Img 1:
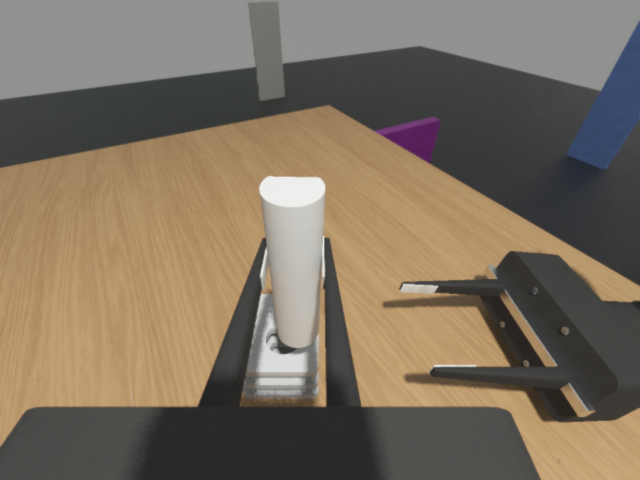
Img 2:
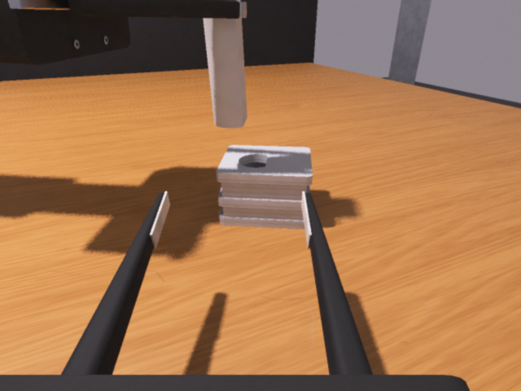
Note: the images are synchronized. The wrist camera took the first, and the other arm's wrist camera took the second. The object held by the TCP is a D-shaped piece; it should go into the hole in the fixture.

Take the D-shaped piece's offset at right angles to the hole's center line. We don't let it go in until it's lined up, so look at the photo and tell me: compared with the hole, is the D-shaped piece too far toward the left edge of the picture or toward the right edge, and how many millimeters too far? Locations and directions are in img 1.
Toward the right edge, 10.0 mm
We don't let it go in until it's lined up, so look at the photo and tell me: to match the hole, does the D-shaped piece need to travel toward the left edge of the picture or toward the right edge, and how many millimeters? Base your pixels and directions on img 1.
Toward the left edge, 10.0 mm
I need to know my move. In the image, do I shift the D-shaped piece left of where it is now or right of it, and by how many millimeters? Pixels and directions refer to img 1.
Left of it, 10.0 mm
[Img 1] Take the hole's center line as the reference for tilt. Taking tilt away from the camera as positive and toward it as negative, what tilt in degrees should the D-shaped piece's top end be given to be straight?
+2°
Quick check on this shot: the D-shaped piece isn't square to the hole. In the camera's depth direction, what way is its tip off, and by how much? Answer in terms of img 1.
Away from the camera, 2°
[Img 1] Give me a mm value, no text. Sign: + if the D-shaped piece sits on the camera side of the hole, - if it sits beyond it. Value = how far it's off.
15.1
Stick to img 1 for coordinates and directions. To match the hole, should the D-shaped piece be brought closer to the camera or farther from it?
Farther
